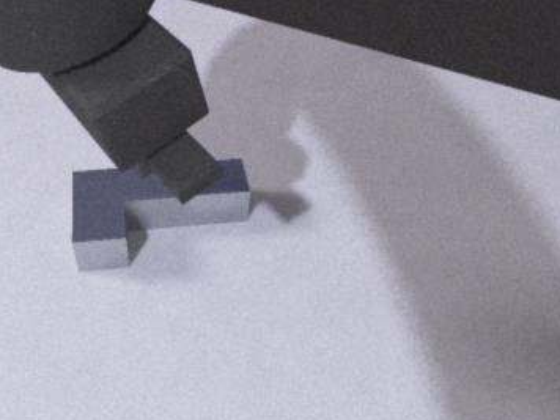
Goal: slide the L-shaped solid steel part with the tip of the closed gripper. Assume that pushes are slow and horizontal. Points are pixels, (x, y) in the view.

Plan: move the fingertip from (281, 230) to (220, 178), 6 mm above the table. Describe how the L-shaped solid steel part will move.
It slides, and turns counterclockwise by about 35° (seen from above).
